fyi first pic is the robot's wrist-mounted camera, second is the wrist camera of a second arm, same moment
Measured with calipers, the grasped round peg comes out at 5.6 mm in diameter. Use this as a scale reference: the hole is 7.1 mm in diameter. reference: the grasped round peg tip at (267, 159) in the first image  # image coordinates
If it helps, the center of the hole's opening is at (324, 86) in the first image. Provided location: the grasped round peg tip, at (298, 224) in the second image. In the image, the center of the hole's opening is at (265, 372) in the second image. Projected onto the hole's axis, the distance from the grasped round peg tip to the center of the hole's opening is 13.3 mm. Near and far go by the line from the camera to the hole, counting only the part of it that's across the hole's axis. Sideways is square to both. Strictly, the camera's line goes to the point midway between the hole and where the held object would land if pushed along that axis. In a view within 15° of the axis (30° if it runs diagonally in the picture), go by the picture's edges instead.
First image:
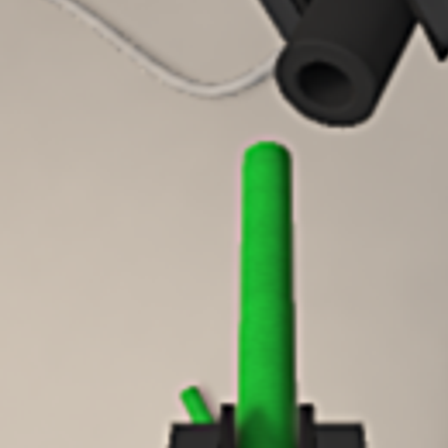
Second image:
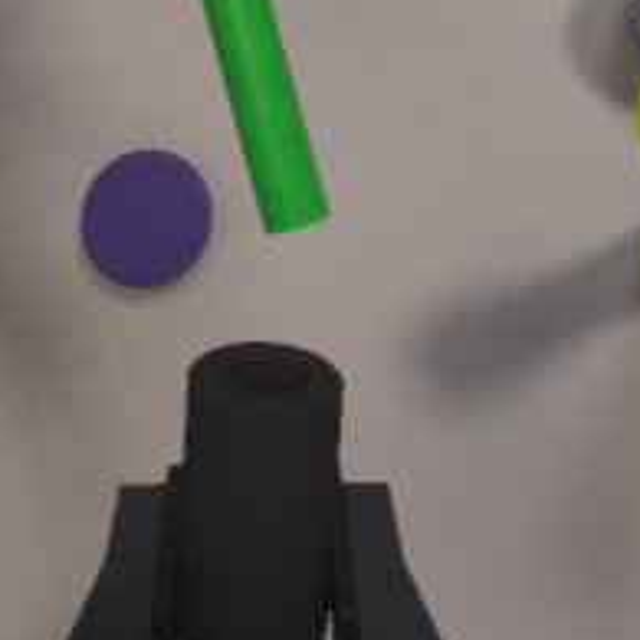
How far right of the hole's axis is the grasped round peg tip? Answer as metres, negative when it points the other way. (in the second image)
0.002
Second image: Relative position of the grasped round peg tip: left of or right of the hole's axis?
right
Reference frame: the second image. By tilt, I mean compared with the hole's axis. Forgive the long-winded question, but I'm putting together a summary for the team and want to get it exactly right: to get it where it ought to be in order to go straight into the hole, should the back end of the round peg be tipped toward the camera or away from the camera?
Toward
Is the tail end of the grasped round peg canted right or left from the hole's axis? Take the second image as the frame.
left
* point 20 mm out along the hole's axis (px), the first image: (261, 202)
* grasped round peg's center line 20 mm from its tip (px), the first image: (267, 303)
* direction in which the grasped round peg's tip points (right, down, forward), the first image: [-0.01, -0.55, 0.83]
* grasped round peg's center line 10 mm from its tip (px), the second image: (265, 107)
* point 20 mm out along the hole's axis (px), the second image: (279, 142)
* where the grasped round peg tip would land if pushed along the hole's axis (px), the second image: (288, 377)
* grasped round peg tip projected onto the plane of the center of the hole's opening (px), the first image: (309, 85)
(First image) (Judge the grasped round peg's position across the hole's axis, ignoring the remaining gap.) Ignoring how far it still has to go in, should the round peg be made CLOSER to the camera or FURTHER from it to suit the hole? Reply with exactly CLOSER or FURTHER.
CLOSER
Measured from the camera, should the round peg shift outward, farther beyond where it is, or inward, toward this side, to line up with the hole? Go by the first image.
Inward
